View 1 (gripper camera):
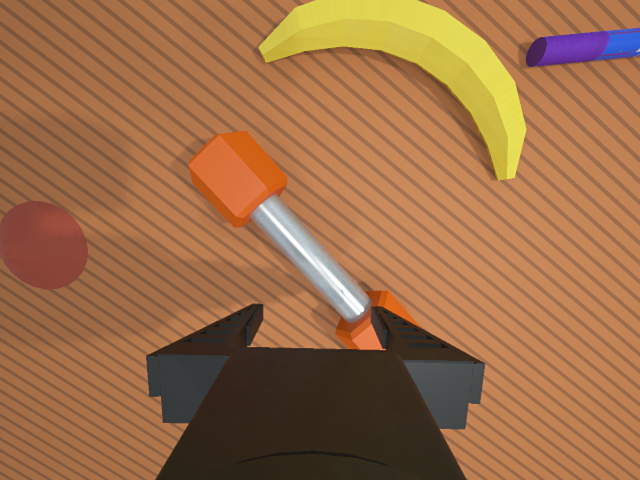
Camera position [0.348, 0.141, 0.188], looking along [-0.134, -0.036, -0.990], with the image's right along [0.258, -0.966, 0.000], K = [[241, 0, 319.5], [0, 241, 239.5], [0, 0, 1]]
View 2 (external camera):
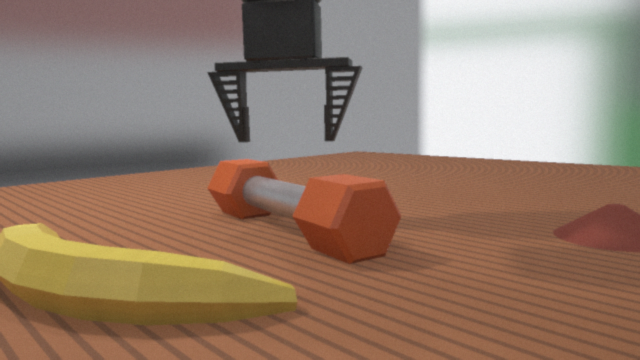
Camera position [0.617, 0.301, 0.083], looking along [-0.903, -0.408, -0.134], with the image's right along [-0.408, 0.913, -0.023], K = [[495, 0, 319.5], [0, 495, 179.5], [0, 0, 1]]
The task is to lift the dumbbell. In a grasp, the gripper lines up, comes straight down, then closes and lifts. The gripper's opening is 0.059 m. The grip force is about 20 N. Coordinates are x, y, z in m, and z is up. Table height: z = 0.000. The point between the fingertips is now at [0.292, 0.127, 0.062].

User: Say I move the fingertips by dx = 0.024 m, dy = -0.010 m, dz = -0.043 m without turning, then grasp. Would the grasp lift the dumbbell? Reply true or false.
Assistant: false

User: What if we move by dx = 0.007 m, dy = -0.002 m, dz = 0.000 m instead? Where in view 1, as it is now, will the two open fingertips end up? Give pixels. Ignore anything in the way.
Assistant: [270, 300] and [377, 303]

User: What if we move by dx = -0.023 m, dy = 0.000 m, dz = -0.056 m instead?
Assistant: [273, 307] and [347, 309]

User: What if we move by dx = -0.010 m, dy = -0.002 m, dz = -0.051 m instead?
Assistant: [278, 295] and [355, 296]

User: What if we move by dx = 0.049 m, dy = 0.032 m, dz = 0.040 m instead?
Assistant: [180, 211] and [346, 215]

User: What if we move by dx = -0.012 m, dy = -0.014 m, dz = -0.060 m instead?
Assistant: [294, 296] and [367, 298]

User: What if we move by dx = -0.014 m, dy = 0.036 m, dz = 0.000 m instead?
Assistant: [195, 318] and [301, 320]

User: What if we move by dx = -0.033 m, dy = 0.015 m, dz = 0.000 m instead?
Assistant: [224, 357] and [328, 360]

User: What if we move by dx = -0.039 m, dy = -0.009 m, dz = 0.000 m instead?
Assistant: [263, 377] and [366, 379]
